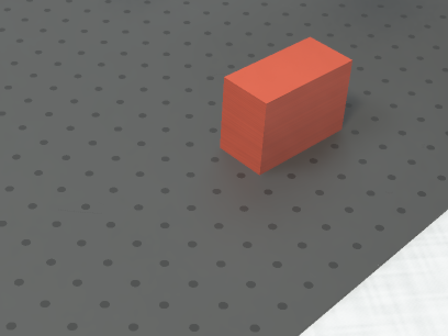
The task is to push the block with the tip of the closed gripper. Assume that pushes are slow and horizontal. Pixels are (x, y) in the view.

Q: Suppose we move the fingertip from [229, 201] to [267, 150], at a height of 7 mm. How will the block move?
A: It slides along with almost no turn.
